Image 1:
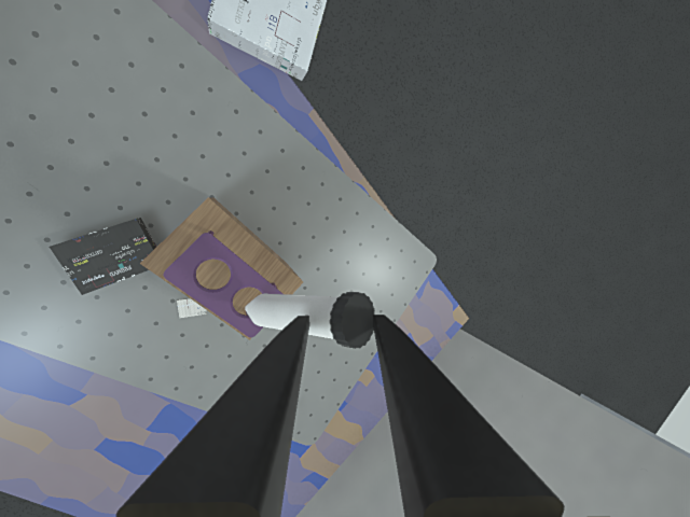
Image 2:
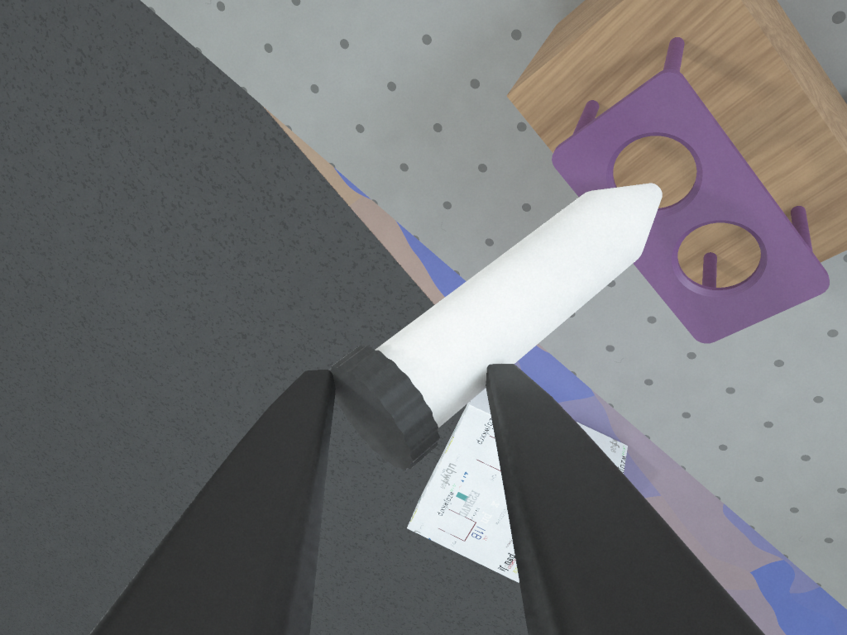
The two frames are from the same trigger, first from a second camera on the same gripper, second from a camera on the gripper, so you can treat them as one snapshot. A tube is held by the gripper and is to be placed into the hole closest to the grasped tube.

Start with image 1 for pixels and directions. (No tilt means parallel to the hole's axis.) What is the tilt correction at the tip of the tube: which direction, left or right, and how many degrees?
Right, 30°

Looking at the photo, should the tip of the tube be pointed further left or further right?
It should be pointed further right.

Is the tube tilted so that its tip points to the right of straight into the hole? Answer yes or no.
no

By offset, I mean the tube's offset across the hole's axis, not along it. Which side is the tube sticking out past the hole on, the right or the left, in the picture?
left

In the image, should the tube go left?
No

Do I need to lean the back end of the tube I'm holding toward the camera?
No.

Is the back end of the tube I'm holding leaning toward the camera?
Yes.
